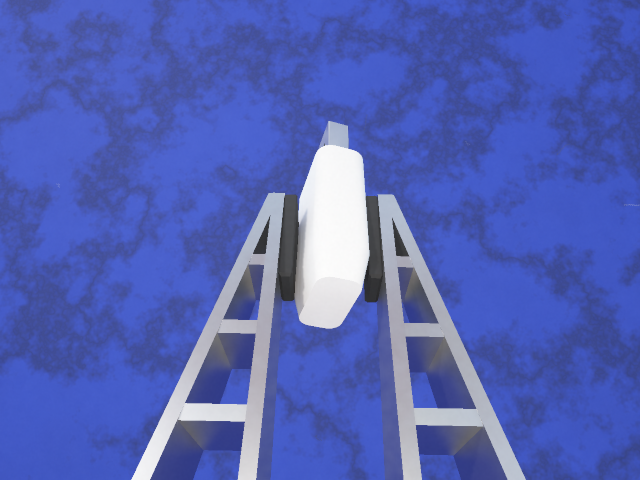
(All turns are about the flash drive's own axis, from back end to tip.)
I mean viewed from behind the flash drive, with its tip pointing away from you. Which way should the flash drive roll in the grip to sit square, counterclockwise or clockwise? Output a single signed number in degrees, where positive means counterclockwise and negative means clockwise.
16
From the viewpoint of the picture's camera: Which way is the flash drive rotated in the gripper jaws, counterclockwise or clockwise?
clockwise
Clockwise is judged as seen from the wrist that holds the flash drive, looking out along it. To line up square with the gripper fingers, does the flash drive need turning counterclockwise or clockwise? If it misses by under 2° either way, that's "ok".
counterclockwise
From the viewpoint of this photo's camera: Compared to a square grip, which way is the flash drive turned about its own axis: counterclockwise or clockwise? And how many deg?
16° clockwise
